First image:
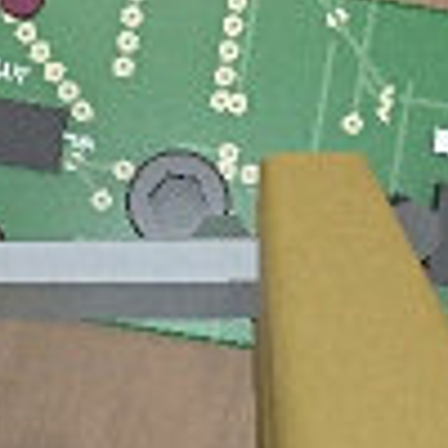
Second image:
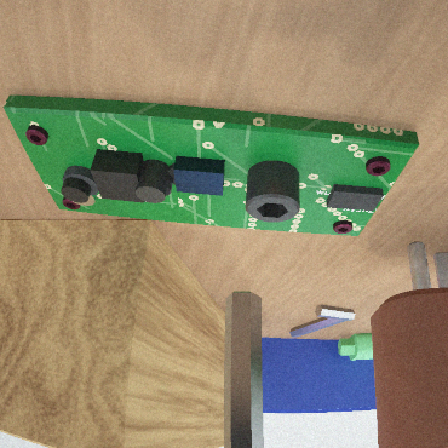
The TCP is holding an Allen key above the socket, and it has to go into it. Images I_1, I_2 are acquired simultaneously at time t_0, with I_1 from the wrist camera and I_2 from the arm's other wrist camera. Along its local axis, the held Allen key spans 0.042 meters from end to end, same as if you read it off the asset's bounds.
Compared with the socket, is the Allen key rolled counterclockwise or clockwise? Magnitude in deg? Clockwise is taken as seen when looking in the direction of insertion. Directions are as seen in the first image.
counterclockwise, 10°

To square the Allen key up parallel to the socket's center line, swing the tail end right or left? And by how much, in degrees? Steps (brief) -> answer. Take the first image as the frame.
Tip at (222, 241)
30 mm back along its center line: (215, 266)
If it were straight, that would be at (232, 234)
The difference has a component of 16.7 px left
At about 16.89 px/mm, that's 16.7 / 16.89 = 1.0 mm
Its tail end leans asin(1.0 / 30) = 2° that way, so its tip points right
So: right, 2°

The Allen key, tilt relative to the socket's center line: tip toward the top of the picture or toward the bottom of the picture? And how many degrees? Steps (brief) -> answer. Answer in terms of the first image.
Tip at (222, 241)
30 mm back along its center line: (215, 266)
If it were straight, that would be at (232, 234)
The difference has a component of 32.2 px toward the bottom of the picture
At about 16.93 px/mm, that's 32.2 / 16.93 = 1.9 mm
Its tail end leans asin(1.9 / 30) = 4° that way, so its tip points toward the top of the picture
So: up, 4°

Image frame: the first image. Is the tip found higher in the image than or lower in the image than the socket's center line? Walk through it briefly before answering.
Tip at (222, 241), socket at (178, 201)
Gap along the axis ≈ 15.7 mm
Pushed straight in, it lands at (219, 244)
Its miss has a component of 42.5 px toward the bottom of the picture
Scale that way ≈ 11.69 px/mm
Offset = 42.5 / 11.69 = 3.6 mm
So: lower
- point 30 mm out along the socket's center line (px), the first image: (174, 185)
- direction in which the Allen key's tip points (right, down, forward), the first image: [-0.01, -0.12, 0.99]
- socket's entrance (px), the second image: (272, 210)
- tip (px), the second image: (243, 296)
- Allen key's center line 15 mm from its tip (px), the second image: (243, 404)
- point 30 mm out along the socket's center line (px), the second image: (269, 401)
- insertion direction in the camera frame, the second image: [-0.01, -0.82, 0.57]
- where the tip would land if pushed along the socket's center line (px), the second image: (248, 199)
